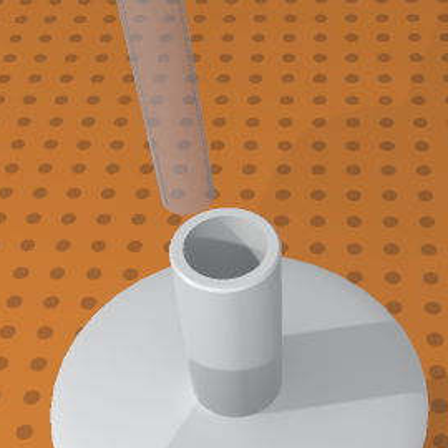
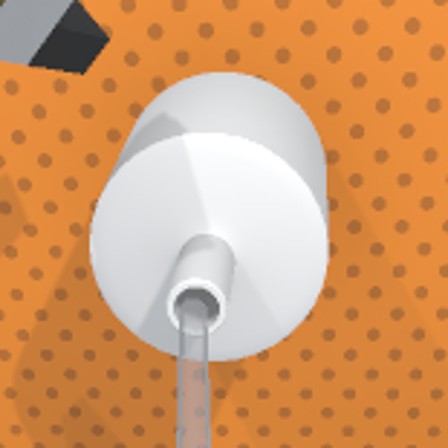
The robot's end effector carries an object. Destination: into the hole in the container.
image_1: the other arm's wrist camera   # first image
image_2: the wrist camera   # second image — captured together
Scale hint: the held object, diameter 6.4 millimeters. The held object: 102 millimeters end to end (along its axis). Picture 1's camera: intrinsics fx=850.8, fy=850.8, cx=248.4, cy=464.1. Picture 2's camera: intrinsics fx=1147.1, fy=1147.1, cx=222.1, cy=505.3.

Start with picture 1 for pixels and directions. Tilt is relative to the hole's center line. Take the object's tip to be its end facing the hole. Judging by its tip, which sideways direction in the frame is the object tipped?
Right
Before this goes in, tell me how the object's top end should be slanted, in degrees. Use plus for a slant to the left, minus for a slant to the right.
-3°
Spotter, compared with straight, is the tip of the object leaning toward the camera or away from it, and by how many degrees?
Toward the camera, 4°
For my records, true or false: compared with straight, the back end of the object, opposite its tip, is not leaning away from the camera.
False
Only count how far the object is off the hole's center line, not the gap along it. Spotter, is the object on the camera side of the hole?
Yes
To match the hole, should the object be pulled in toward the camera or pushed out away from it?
Pushed out
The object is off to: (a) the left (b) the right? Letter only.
a
